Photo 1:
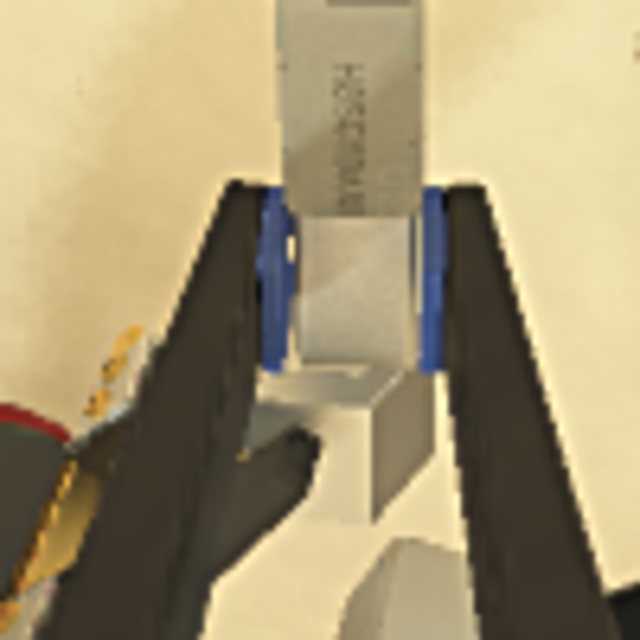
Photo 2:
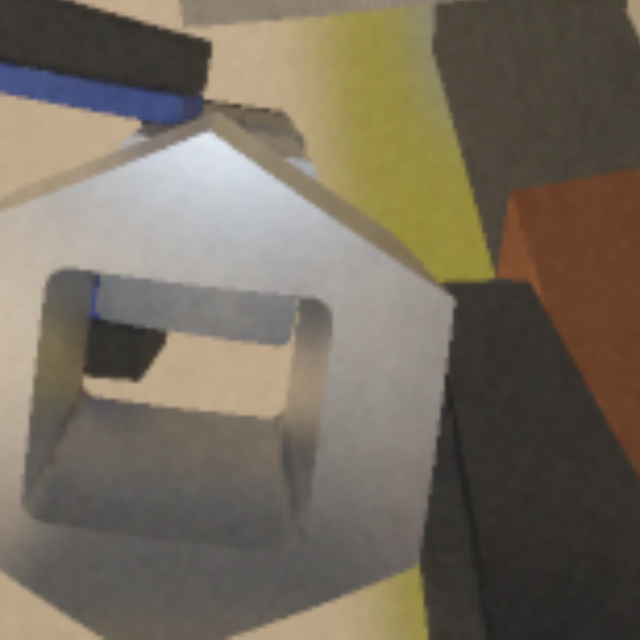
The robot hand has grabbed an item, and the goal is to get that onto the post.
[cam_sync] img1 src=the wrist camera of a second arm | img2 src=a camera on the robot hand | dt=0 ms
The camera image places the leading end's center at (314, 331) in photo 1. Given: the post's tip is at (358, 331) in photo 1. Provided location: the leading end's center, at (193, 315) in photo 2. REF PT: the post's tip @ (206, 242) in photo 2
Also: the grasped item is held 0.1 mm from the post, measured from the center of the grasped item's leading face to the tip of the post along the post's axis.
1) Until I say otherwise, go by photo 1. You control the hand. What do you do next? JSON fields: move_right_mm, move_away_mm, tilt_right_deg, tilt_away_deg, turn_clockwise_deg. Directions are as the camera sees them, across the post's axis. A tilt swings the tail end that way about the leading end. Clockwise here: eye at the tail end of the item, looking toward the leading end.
{"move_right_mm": 5.0, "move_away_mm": -0.2, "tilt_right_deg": 0, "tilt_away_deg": 0, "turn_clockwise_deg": 2}
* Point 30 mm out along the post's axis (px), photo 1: (362, 482)
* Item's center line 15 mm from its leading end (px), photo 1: (318, 411)
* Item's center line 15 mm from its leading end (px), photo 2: (182, 373)
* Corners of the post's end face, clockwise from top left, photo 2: (122, 132), (319, 162), (290, 348), (93, 318)
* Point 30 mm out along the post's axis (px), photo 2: (186, 352)
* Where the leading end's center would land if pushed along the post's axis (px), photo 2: (193, 315)
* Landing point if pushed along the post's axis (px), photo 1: (314, 330)

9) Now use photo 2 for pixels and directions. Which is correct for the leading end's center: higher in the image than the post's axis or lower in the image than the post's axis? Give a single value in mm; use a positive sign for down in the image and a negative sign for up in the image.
4.9

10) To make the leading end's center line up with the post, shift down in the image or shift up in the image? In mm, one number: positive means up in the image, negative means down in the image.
4.9
